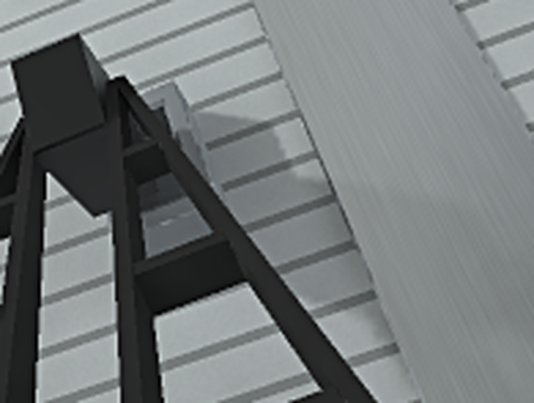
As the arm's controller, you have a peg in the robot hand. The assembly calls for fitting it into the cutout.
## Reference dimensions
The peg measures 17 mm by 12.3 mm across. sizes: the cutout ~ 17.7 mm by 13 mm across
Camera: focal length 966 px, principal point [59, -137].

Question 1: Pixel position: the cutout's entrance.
[145, 158]
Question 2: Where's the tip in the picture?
[113, 161]
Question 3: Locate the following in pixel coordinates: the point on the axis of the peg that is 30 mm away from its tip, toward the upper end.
[58, 94]
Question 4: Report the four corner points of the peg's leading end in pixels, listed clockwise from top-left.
[74, 133], [129, 110], [156, 191], [96, 215]
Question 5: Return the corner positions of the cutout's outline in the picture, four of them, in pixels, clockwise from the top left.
[100, 129], [161, 103], [193, 189], [127, 216]
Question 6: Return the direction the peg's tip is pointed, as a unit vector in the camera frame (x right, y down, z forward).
[0.33, 0.58, 0.74]
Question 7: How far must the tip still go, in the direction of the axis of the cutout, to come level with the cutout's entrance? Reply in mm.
6.9 mm
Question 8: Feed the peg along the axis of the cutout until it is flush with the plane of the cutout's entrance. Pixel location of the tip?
[124, 174]
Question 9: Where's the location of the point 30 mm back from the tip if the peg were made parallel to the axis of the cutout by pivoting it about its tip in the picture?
[58, 94]
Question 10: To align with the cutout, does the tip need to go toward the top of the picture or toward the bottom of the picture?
Up
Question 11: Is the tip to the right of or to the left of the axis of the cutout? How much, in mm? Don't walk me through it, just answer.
Left, 4.1 mm
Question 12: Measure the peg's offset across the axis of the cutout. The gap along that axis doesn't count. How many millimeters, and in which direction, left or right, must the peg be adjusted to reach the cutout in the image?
4.1 mm, right
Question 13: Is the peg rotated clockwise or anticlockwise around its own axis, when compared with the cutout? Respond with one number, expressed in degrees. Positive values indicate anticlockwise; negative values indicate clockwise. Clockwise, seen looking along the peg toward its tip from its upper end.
-1
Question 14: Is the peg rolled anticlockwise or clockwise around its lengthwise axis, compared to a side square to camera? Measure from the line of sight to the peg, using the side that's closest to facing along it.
Clockwise
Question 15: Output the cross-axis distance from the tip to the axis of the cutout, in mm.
4.8 mm
